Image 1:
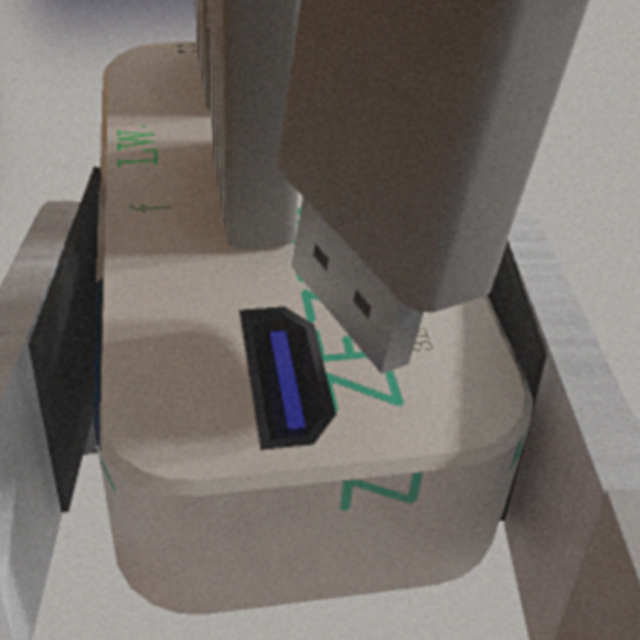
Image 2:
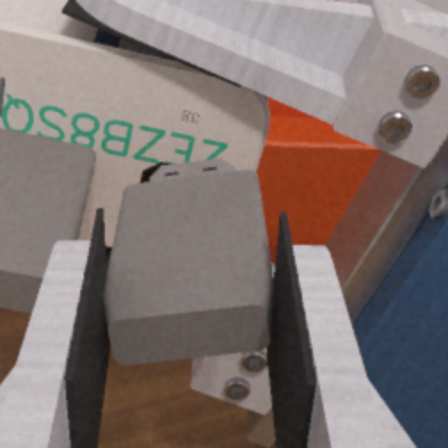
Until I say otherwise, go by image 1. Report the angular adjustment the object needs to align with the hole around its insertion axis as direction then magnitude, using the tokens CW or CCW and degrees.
CW 21
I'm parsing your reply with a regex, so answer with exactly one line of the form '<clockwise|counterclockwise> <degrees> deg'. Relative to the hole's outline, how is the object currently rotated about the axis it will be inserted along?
counterclockwise 21 deg
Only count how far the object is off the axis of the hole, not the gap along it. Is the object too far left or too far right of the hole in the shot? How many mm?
Right, 5 mm
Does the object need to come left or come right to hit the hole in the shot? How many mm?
Left, 5 mm
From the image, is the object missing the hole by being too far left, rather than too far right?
No
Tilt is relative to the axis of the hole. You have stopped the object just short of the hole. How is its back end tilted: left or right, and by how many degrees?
Right, 5°
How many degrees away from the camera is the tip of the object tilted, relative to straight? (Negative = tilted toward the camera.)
-2°
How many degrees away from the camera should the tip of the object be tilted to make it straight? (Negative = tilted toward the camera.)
2°
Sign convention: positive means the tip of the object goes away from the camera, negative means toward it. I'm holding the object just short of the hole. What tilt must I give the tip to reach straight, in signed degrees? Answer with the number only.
2
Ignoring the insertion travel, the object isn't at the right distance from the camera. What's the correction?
Bring it closer to the camera.
